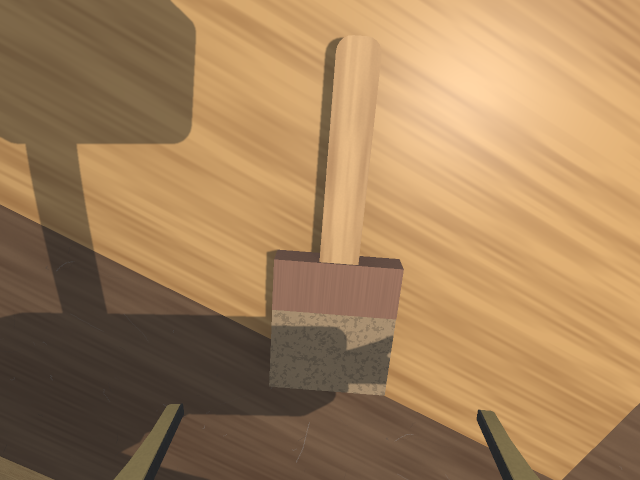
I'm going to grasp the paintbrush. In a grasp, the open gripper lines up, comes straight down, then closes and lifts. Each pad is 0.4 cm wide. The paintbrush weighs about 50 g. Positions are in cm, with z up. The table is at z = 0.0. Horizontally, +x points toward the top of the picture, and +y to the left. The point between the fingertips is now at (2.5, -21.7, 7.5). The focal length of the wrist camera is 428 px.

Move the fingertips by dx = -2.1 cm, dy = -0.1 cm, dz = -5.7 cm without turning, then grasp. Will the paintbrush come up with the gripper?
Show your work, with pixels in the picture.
Open fingertips: (228, 363) and (436, 366)
Their height above the table: 1.8 cm
Way in: clear.
Between the pads: nothing. They close 0.6 cm short of it.
Answer: No

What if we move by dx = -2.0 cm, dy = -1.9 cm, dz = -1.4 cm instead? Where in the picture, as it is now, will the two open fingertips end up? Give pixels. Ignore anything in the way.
(248, 426) and (508, 431)

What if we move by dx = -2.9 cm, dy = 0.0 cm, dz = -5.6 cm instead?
(228, 377) and (434, 380)

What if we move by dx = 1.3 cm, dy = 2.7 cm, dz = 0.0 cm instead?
(100, 376) and (399, 381)

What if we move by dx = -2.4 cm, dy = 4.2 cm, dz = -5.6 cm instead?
(141, 367) and (346, 371)

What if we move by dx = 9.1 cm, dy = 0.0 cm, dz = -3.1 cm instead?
(185, 130) and (479, 131)

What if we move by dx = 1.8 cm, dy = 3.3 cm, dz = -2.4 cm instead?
(115, 326) and (376, 330)

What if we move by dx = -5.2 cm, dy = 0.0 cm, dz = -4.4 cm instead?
(224, 433) and (434, 437)

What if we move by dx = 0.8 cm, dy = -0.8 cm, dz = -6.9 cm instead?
(243, 297) and (449, 300)
